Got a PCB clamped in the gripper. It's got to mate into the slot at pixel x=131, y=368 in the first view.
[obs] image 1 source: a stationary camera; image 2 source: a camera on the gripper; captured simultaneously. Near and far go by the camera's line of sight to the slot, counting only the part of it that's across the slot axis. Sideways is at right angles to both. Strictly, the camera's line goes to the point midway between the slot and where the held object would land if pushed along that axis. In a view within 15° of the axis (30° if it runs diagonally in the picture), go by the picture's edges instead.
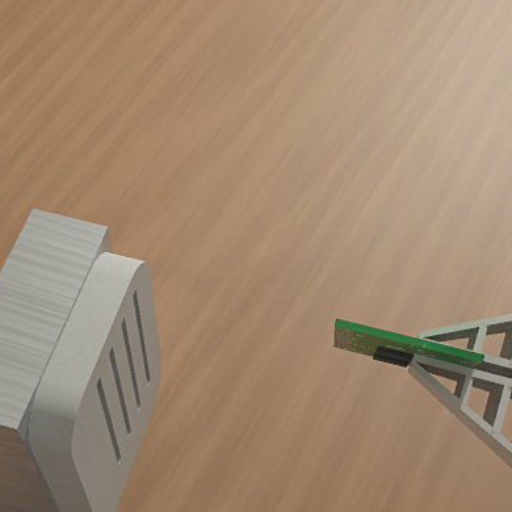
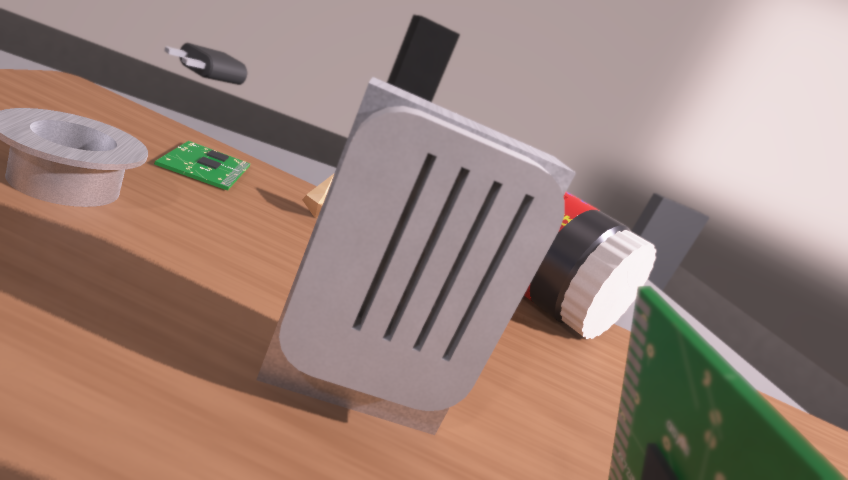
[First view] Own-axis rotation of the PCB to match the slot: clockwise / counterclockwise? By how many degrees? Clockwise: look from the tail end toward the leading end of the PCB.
Clockwise, 24°
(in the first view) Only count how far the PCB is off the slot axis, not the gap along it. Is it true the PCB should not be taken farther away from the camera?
Yes
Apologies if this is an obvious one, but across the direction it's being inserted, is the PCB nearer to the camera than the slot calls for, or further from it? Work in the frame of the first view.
further
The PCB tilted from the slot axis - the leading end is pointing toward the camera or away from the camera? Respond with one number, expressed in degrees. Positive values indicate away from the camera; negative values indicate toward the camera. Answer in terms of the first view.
0
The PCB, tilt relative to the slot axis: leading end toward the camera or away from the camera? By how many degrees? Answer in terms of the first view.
0°
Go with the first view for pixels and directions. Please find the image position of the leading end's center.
x=334, y=334
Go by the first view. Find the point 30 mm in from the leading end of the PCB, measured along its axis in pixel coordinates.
x=465, y=366
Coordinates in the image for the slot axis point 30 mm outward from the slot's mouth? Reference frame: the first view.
x=260, y=401
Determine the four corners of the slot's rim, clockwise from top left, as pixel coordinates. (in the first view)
x=124, y=316, x=140, y=404, x=138, y=411, x=121, y=324
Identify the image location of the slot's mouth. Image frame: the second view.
x=454, y=271
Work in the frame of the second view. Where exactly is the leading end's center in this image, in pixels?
x=622, y=420
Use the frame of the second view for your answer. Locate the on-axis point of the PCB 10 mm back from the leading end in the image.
x=655, y=477
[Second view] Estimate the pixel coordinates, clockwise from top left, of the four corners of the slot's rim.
x=494, y=180, x=503, y=184, x=420, y=351, x=412, y=349
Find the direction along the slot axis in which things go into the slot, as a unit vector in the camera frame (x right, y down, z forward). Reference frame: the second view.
[-0.05, -0.36, 0.93]
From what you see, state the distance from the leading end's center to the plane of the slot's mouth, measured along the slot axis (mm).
42.3 mm
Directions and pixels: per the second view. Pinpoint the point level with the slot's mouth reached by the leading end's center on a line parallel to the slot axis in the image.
x=542, y=284
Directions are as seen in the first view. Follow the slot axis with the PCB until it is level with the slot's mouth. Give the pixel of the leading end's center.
x=157, y=290
